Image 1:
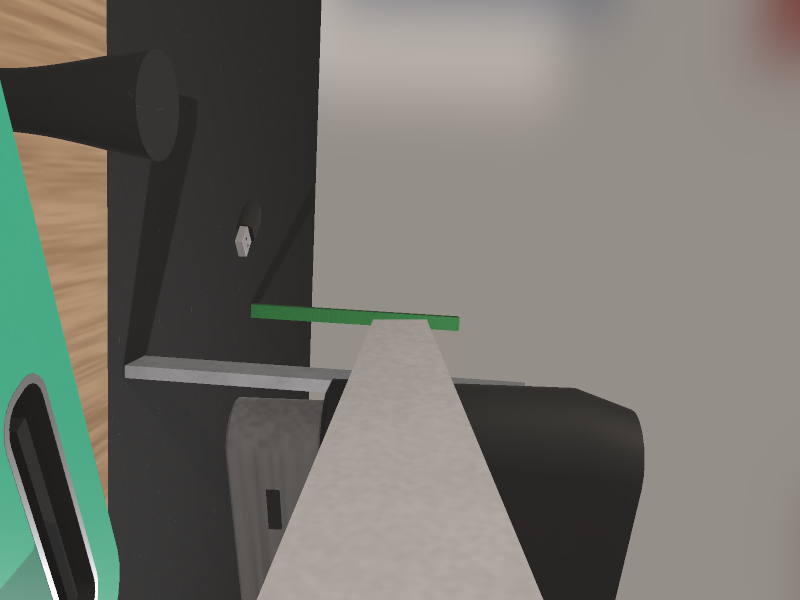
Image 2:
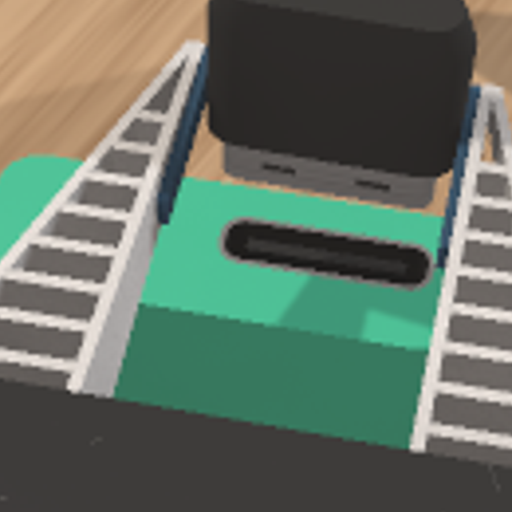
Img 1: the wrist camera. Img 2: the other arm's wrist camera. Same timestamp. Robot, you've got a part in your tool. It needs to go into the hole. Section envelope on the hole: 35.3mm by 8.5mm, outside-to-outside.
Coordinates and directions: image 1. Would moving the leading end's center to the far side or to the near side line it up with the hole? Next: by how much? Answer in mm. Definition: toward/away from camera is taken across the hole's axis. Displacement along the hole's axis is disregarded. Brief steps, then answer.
Image 1: leading end at (243, 532), hole at (57, 520)
Image 2: leading end at (328, 176), hole at (326, 253)
Let g be the gap along the axis, d the offset away from image 1's camera, and s the offset downward in image 1
s ≈ 1.2 mm
In image 1 it looks 19.2 mm out along the axis: 0.93 g + 0.37 d = 19.2
In image 2 it looks -0.3 mm across the axis (right is positive): 0.82 d + 0.58 s = -0.3
Solving: g = 21.1 mm, d = -1.2 mm
So: Far side, 1.2 mm
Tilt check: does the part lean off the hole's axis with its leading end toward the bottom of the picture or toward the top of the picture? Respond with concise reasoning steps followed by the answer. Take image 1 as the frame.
Leading end at (243, 532)
30 mm back along its center line: (515, 543)
If it were straight, that would be at (515, 533)
The difference has a component of 10.0 px toward the bottom of the picture
At about 9.46 px/mm, that's 10.0 / 9.46 = 1.1 mm
Its back end leans asin(1.1 / 30) = 2° that way, so its leading end points toward the top of the picture
So: Up
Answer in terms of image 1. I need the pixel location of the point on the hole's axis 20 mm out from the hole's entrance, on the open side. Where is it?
(235, 521)
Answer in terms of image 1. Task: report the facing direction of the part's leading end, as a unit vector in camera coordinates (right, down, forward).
[-1.00, -0.04, 0.01]
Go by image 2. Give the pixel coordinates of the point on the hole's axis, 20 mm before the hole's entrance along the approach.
(330, 174)
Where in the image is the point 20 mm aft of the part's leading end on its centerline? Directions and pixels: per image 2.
(335, 91)
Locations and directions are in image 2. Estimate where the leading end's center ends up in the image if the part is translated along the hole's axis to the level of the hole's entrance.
(324, 260)
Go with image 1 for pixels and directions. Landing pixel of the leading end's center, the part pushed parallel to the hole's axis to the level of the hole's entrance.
(51, 531)
